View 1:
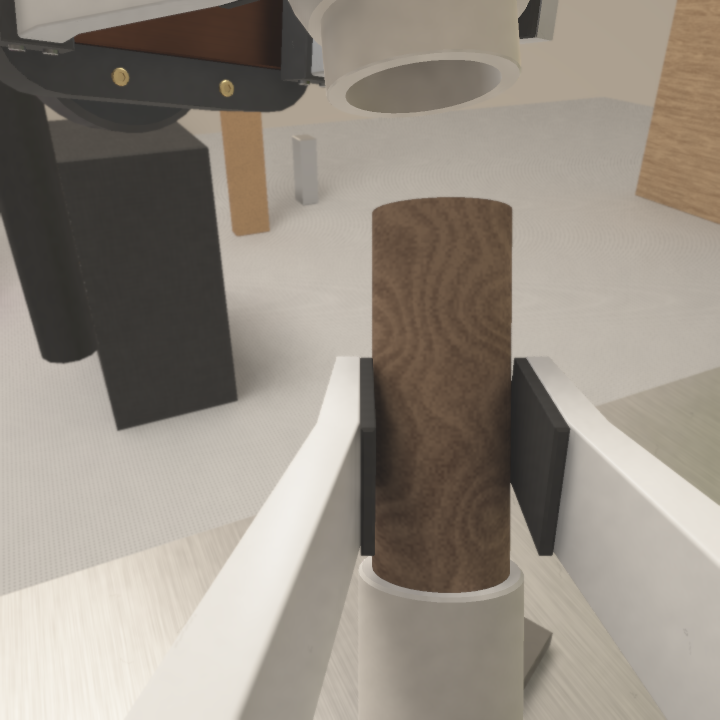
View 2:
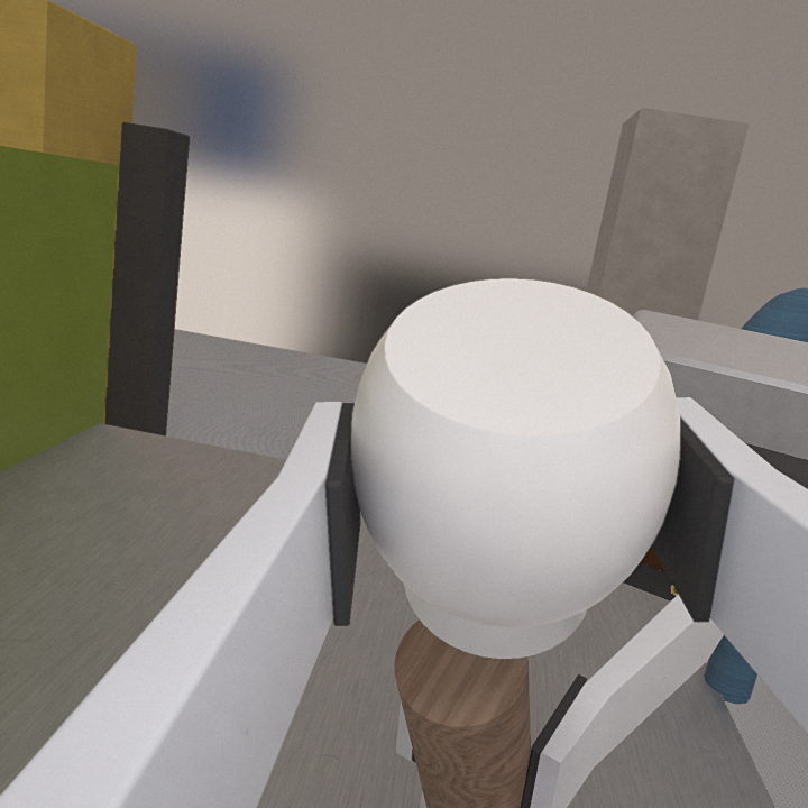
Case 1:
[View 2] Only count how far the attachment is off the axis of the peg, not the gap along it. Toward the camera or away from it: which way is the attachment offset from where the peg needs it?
Away

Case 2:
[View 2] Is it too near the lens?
No

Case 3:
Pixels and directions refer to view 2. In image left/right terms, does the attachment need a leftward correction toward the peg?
Yes

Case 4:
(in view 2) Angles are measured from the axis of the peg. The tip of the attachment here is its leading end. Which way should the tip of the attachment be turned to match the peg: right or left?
Right
